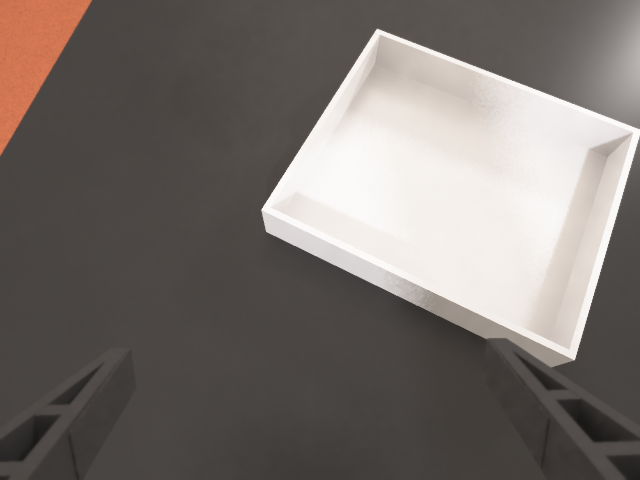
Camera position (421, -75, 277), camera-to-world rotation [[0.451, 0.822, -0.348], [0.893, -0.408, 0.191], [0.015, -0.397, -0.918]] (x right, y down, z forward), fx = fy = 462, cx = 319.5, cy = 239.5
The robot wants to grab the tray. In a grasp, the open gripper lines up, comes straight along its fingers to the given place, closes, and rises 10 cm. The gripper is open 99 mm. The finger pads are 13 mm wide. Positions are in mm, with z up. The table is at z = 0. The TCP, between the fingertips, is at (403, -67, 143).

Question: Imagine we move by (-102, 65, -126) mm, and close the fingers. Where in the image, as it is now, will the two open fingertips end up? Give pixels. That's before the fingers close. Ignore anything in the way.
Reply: (253, 200) and (408, 197)

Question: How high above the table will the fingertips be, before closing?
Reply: 18 mm

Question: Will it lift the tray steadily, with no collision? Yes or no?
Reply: No

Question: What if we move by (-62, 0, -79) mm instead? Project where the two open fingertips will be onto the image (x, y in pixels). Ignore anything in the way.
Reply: (152, 273) and (356, 268)

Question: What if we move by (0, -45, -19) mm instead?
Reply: (10, 447) and (340, 436)

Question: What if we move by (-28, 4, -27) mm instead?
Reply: (148, 301) and (424, 295)

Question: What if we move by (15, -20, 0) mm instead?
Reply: (79, 456) and (456, 444)

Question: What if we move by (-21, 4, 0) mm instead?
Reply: (126, 297) and (456, 289)

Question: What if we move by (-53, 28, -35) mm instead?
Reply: (191, 226) and (436, 221)

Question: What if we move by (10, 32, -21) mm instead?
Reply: (261, 359) and (560, 351)
